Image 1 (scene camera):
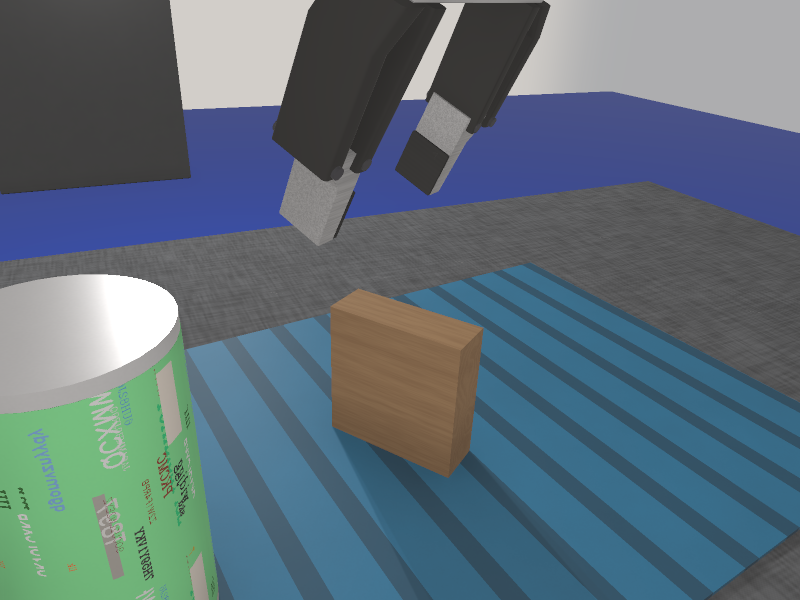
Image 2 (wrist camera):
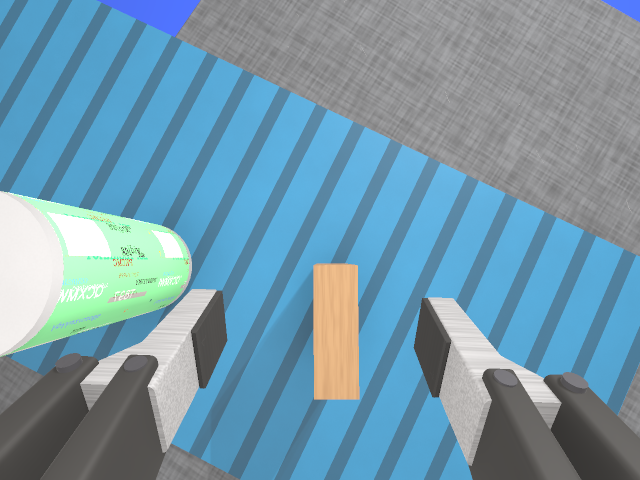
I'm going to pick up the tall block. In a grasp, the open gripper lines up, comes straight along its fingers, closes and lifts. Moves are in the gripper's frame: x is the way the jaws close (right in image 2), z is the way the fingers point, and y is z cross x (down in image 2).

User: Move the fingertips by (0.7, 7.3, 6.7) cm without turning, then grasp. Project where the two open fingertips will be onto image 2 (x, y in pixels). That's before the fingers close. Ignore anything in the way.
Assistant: (278, 350) and (384, 354)

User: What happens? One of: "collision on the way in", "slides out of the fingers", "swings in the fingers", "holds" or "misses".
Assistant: holds
